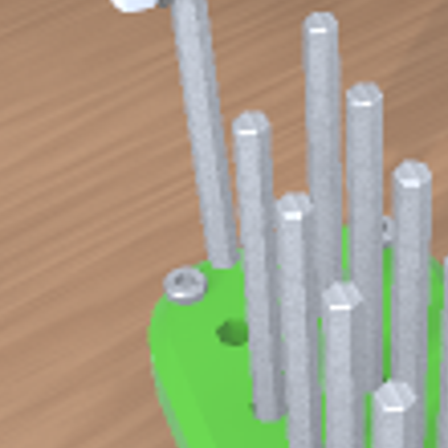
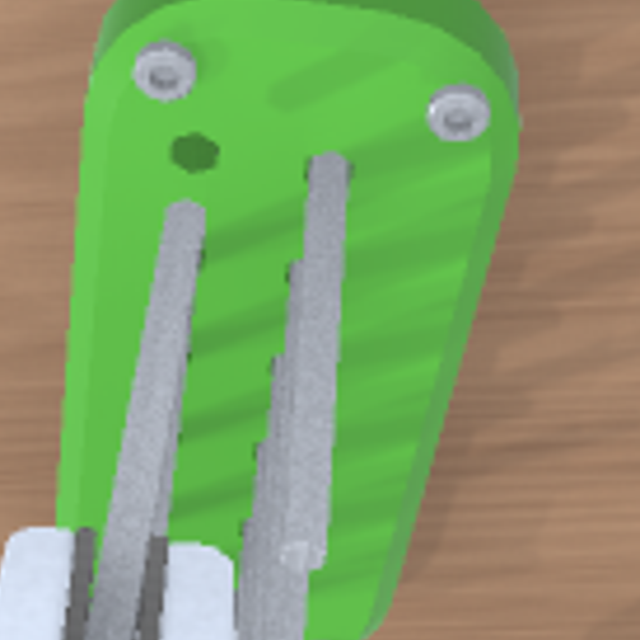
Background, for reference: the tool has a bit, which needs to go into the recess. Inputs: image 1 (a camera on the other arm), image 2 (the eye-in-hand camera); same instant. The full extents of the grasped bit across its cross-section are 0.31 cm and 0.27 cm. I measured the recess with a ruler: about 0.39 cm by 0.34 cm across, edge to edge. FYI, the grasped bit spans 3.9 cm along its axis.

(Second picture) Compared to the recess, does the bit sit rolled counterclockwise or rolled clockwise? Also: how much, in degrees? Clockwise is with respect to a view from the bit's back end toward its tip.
Unclear from this view: somewhere between 9° clockwise and 24° counterclockwise. I'd look again from closer, or from another side.
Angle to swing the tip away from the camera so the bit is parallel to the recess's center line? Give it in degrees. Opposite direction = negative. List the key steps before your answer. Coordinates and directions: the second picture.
If it were straight, the bit would be seen about 42° from end-on
It's seen about 41° from end-on
Its back end leans 42 - 41 = 1° closer to the camera, so its tip points farther from the camera
Answer: -1
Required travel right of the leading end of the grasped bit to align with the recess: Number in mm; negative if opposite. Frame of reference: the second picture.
0.0
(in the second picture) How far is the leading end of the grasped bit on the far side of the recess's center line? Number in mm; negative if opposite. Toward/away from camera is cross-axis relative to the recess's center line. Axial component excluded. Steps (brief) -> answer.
The second picture: tip at (187, 214), recess at (194, 153)
The first picture: tip at (224, 260), recess at (234, 332)
Let g be the gap along the axis, d the offset away from the second picture's camera, and s the offset to the right in the second picture
s ≈ 0.0 mm
In the second picture it looks 4.1 mm out along the axis: 0.65 g + 0.76 d = 4.1
In the first picture it looks 6.8 mm out along the axis: 0.68 g - 0.71 d + 0.19 s = 6.8
Solving: g = 8.3 mm, d = -1.7 mm
Answer: -1.7
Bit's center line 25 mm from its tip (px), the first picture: (195, 53)
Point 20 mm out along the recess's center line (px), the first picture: (222, 181)
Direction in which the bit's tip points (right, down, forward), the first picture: [0.04, 0.66, 0.75]
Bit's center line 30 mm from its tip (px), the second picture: (125, 551)
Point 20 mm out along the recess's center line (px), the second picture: (168, 356)
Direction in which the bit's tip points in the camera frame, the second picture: [0.10, -0.77, 0.63]
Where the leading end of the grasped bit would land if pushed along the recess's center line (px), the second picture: (197, 134)
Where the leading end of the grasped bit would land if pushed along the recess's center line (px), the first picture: (229, 320)
